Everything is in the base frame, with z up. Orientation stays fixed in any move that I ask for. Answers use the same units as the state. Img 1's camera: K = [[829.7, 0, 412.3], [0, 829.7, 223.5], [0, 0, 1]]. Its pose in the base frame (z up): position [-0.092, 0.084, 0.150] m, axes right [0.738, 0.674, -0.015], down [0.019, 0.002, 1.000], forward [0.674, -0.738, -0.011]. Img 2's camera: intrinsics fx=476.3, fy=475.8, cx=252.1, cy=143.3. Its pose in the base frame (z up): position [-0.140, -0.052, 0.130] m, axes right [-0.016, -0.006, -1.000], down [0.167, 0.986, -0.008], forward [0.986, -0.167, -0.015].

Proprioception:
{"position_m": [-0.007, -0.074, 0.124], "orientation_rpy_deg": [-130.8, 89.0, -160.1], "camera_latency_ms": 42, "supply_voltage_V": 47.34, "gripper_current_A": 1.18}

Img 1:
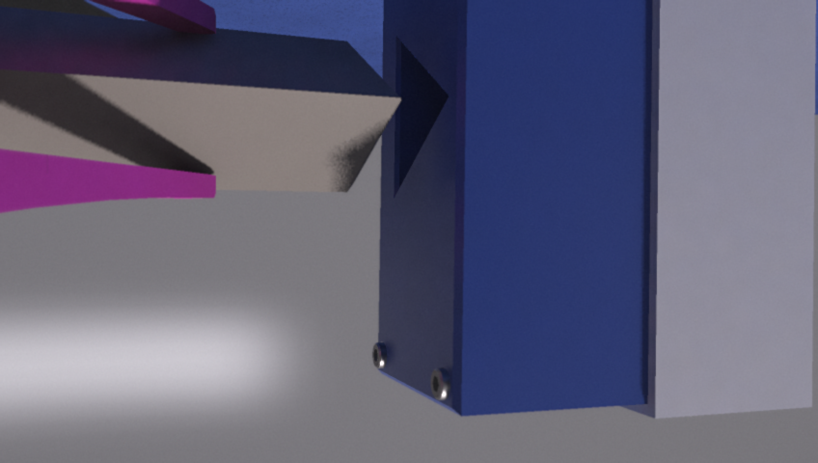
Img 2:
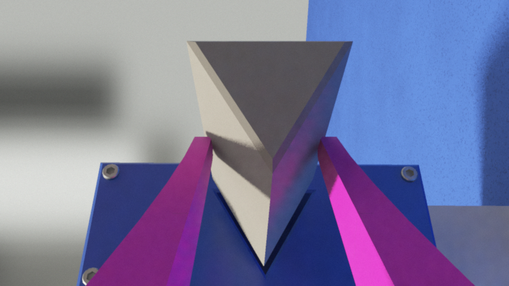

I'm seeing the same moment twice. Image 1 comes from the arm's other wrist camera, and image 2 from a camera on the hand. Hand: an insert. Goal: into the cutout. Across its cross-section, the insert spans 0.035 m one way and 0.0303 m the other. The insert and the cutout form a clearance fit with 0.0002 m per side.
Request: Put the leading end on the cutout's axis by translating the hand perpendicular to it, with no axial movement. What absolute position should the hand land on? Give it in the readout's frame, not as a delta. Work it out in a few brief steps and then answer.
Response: Now at [-0.007, -0.074, 0.124]
Move by [0.000, -0.001, -0.001]
x: -0.007 + 0.000 = -0.007
y: -0.074 - 0.001 = -0.075
z: 0.124 - 0.001 = 0.123
Answer: [-0.007, -0.075, 0.123]
